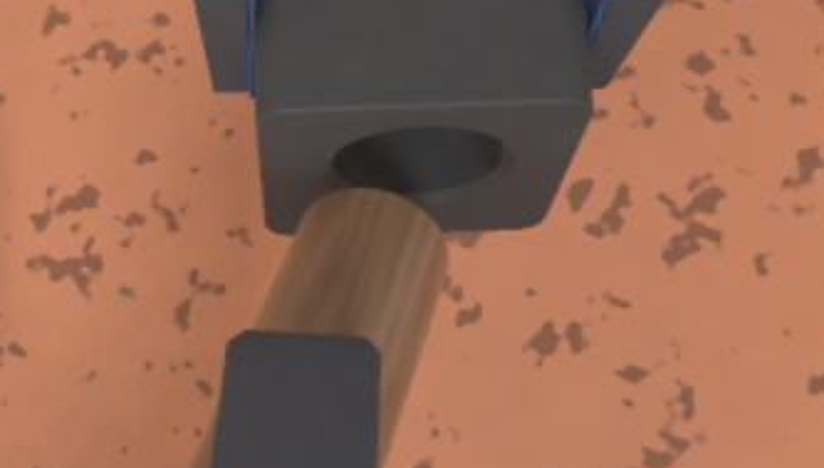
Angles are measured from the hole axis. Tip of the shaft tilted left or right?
Right
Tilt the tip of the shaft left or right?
Left
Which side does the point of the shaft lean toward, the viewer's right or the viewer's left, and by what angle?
The viewer's right, 14.7°
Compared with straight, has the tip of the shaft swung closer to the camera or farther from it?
farther
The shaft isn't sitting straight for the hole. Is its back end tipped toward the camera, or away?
Toward
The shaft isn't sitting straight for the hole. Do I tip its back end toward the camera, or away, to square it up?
Away
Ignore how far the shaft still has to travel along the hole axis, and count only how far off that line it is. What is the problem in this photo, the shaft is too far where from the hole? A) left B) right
A
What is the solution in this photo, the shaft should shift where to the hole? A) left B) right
B
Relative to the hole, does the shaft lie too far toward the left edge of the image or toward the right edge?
It lies too far toward the left edge.
